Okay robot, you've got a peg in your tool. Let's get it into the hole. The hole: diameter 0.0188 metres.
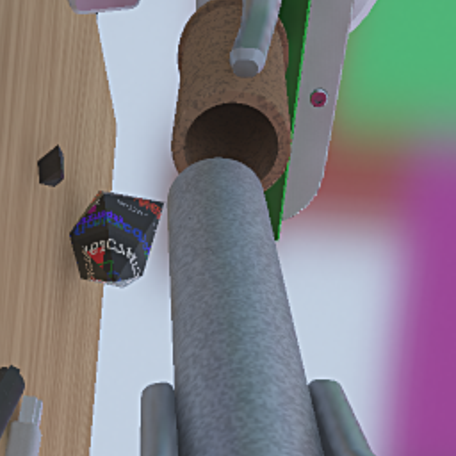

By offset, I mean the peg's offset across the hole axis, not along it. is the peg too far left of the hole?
yes
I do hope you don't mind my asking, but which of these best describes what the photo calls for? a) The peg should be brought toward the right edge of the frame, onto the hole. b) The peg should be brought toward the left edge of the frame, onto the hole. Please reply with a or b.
a
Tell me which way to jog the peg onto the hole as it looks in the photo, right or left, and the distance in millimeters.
Right, 2.8 millimeters
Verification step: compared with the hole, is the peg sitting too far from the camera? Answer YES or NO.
YES
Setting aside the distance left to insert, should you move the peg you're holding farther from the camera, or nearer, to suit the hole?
Nearer
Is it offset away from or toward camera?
Away
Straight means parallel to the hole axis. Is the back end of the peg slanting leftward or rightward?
It slants rightward.
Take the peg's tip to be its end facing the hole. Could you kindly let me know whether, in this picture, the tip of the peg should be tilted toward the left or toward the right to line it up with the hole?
The tip should be tilted toward the right.
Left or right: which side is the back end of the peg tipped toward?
Right
